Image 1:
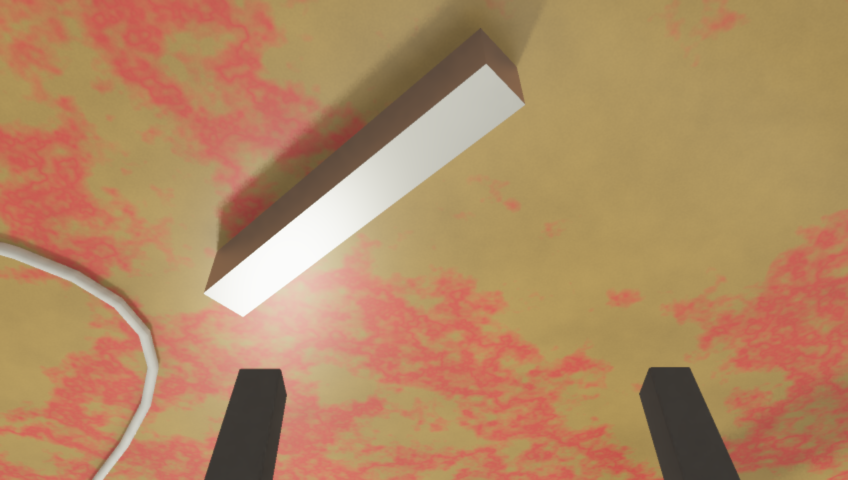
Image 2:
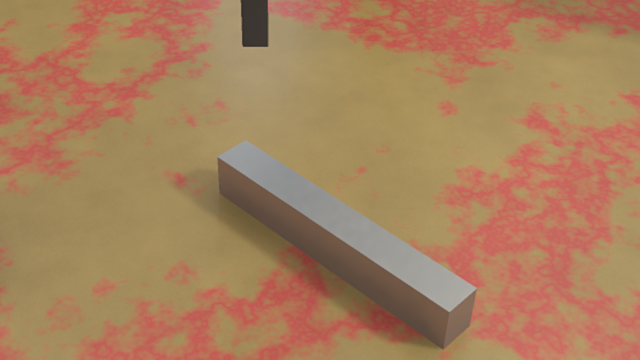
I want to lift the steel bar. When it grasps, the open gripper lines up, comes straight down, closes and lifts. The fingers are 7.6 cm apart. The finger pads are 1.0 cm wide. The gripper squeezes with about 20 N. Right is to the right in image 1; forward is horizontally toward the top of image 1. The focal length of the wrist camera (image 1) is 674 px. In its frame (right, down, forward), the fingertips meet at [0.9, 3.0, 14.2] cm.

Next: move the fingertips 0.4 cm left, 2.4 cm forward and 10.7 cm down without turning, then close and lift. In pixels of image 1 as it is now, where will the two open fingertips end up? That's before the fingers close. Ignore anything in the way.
[309, 43] and [559, 43]

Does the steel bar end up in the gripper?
No.

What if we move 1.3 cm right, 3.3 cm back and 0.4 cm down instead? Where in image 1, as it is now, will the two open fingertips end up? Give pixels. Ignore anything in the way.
[357, 449] and [662, 447]

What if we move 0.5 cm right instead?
[307, 382] and [666, 381]

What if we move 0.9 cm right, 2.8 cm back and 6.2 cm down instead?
[354, 267] and [600, 267]

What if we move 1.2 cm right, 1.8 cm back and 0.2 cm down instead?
[348, 420] and [674, 419]

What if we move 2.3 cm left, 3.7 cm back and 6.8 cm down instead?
[259, 276] and [495, 275]

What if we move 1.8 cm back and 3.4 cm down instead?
[312, 315] and [597, 314]

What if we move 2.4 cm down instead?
[298, 298] and [618, 297]

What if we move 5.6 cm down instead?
[314, 210] and [592, 210]
